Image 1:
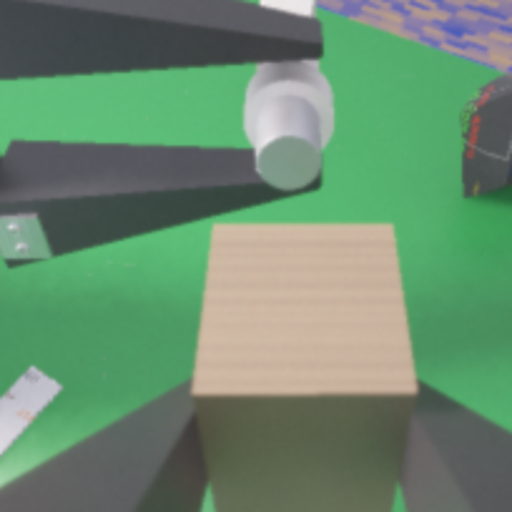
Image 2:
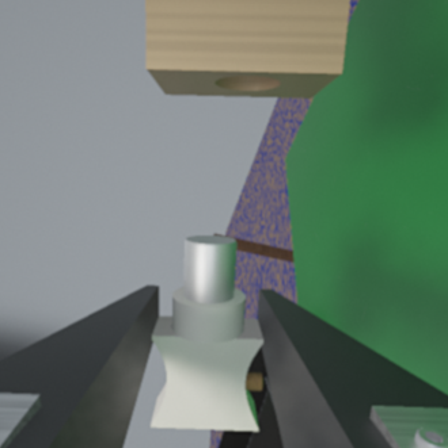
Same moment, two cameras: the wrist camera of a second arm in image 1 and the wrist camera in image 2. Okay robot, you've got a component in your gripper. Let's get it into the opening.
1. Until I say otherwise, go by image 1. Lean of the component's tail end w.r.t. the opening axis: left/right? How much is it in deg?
0 degrees
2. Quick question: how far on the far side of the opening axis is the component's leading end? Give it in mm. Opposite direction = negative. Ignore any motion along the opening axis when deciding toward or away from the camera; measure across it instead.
-10
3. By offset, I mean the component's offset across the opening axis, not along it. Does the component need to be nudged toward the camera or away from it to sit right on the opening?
Away from it
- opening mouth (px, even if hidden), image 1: x=288, y=321
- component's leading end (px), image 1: x=288, y=163
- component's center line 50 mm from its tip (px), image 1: x=289, y=76
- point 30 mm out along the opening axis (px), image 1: x=289, y=241
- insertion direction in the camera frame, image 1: [0.01, 0.74, -0.67]
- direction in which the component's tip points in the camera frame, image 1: [0.01, 0.74, -0.67]
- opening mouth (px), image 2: x=247, y=83
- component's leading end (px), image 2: x=210, y=239
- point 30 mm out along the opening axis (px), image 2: x=242, y=178
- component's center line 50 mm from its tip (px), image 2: x=206, y=365
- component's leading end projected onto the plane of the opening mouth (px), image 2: x=215, y=82
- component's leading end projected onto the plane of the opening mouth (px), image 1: x=287, y=291
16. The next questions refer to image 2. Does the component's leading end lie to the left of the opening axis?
yes
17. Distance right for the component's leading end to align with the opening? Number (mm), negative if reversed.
+10
